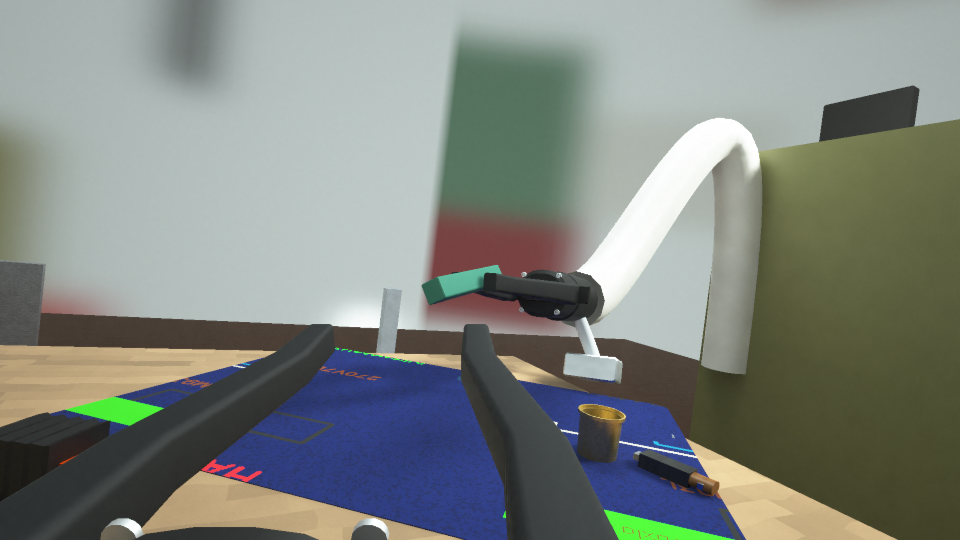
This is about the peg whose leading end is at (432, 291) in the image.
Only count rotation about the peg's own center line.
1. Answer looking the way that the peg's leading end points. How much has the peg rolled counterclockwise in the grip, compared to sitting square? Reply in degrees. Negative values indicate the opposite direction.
-24
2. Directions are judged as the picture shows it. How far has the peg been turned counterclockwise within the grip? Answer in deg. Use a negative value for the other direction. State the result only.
24
